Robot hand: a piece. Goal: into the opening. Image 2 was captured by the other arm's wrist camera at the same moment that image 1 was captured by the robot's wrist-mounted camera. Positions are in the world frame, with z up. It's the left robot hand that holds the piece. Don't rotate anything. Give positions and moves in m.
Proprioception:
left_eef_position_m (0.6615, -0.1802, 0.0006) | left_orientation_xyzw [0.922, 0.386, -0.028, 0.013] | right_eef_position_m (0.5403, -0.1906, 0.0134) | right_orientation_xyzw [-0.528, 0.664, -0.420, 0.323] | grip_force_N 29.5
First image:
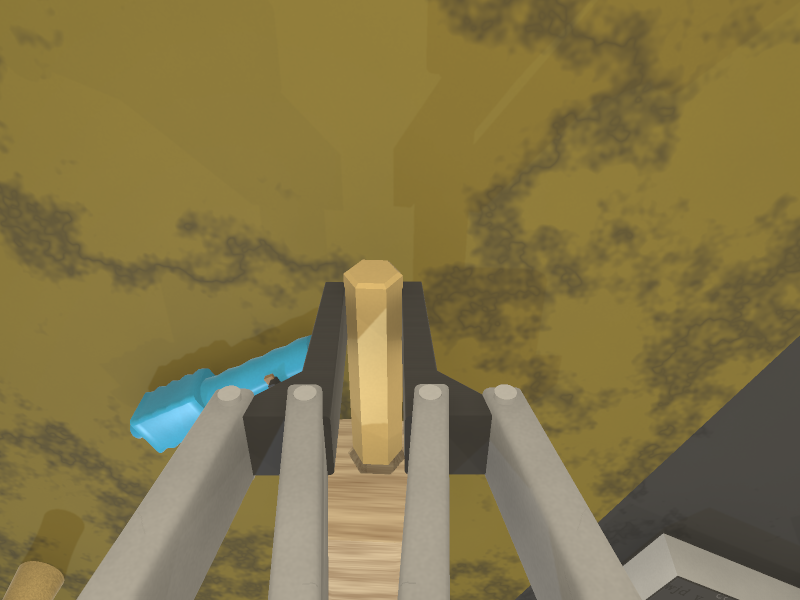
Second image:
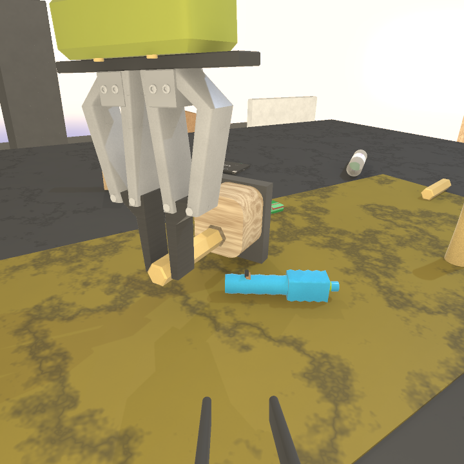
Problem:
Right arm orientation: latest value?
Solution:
[-0.528, 0.664, -0.420, 0.323]
